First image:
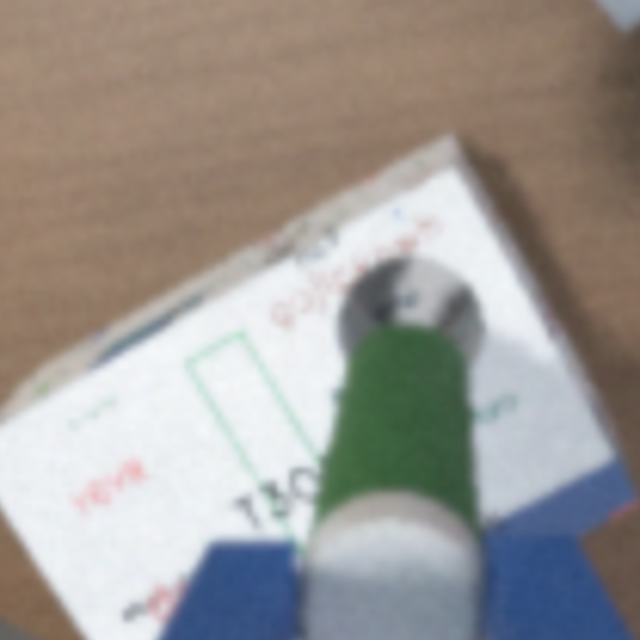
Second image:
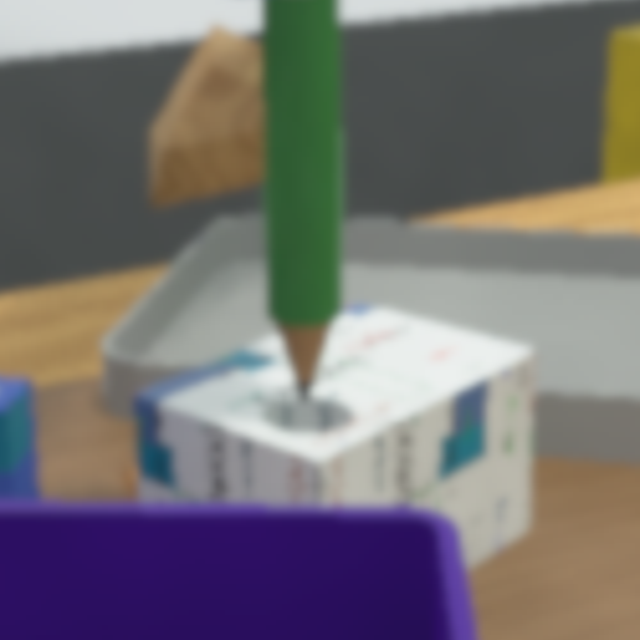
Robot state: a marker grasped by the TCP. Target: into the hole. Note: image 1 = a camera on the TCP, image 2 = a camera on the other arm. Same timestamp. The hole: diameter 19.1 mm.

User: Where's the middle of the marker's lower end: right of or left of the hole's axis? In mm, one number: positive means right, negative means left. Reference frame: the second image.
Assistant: -1
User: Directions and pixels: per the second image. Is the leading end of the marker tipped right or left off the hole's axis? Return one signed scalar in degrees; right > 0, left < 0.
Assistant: 0
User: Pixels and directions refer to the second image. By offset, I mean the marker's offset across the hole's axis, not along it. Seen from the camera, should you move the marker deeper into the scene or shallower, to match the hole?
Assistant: Shallower
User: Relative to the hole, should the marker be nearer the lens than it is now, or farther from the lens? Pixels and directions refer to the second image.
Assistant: Nearer
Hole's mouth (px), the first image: (410, 328)
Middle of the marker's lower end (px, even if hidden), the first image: (409, 349)
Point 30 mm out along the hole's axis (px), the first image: (406, 385)
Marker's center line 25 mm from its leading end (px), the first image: (405, 399)
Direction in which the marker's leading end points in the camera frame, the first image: [-0.01, -0.30, 0.95]
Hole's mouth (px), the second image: (308, 414)
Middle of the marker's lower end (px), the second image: (304, 399)
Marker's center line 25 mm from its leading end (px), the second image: (303, 281)
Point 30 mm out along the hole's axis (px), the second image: (307, 273)
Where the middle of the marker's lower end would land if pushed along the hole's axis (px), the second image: (305, 410)
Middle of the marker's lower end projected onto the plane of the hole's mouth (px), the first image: (409, 345)
